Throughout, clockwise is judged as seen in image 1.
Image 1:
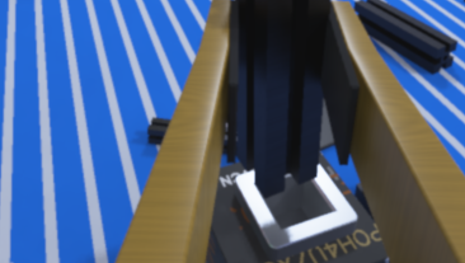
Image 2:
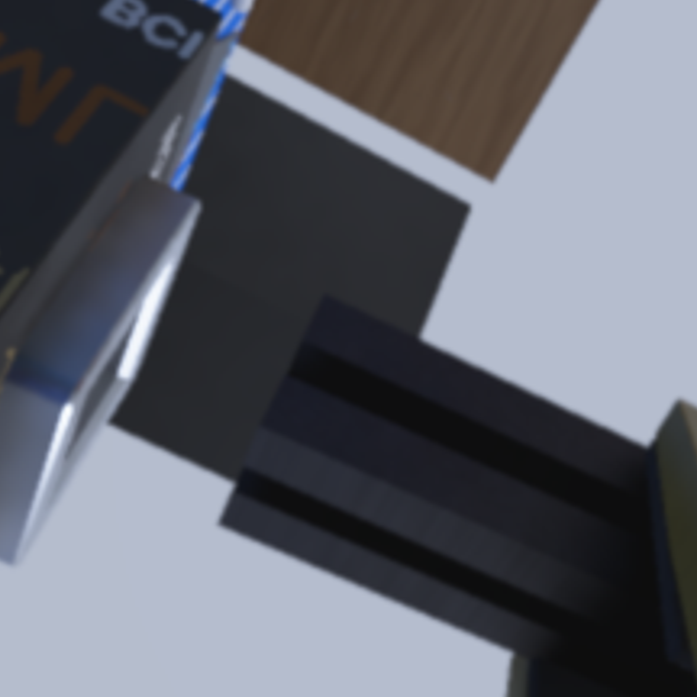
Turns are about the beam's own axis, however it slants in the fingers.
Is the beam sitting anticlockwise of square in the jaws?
Yes
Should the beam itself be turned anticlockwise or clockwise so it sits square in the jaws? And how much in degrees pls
26° clockwise
